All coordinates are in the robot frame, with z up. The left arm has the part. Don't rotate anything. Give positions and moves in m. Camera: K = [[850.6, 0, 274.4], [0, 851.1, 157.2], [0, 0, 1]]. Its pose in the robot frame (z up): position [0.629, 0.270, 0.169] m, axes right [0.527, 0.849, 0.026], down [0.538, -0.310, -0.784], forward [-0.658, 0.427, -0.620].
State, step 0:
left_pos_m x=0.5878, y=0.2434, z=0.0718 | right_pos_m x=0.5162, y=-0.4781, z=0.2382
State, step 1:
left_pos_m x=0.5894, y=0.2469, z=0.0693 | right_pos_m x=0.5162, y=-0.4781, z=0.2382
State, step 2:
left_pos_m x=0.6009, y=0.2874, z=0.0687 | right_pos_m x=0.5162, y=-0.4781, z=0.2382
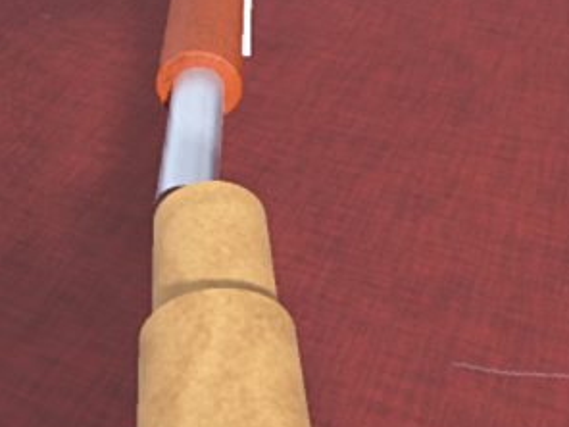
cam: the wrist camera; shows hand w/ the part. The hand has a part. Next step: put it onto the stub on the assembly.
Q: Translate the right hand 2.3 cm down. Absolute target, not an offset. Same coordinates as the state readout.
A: x=0.5162, y=-0.4781, z=0.2152

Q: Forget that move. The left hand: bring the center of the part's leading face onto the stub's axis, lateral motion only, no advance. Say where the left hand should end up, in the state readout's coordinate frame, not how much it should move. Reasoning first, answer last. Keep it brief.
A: Now at x=0.6009, y=0.2874, z=0.0687
Move by x=-0.0033, y=-0.0054, z=-0.0173
x: 0.6009 - 0.0033 = 0.5976
y: 0.2874 - 0.0054 = 0.2820
z: 0.0687 - 0.0173 = 0.0514
So: x=0.5976, y=0.2820, z=0.0514

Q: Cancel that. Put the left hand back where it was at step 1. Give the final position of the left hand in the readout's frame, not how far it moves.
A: x=0.5894, y=0.2469, z=0.0693
